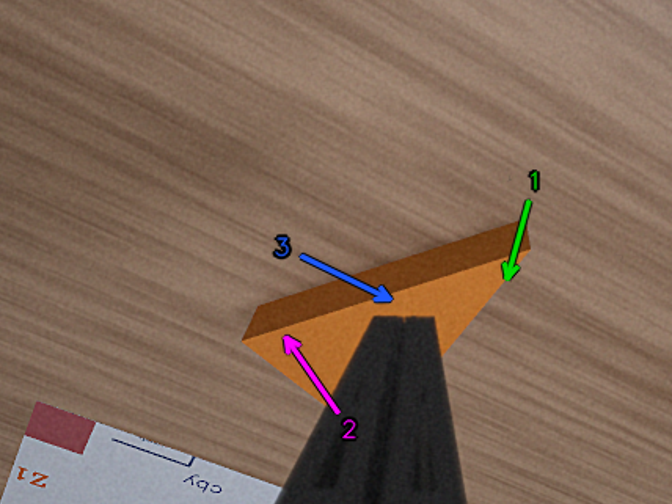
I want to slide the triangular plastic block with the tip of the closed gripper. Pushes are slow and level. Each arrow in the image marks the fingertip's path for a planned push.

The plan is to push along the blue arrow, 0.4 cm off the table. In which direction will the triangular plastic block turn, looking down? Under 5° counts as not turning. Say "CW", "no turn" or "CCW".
CW
